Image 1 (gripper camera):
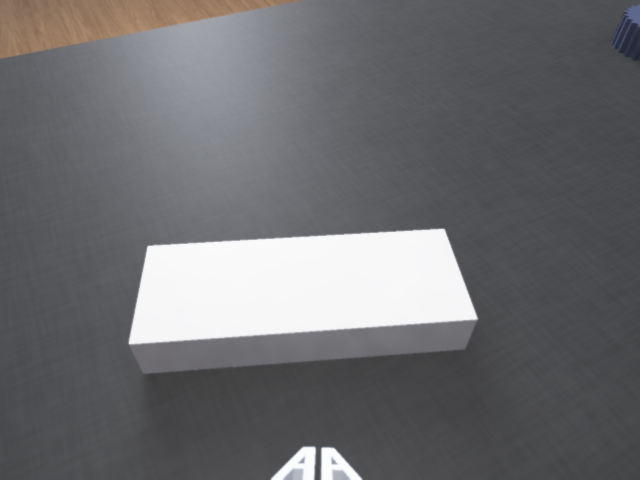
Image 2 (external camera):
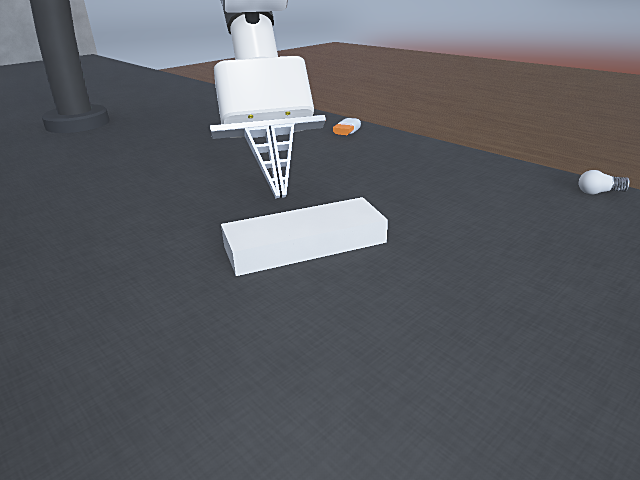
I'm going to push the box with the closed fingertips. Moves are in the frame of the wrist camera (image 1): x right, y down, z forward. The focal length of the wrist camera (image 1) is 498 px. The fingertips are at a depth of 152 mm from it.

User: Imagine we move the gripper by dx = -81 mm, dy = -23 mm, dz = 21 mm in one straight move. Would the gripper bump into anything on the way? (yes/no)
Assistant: no
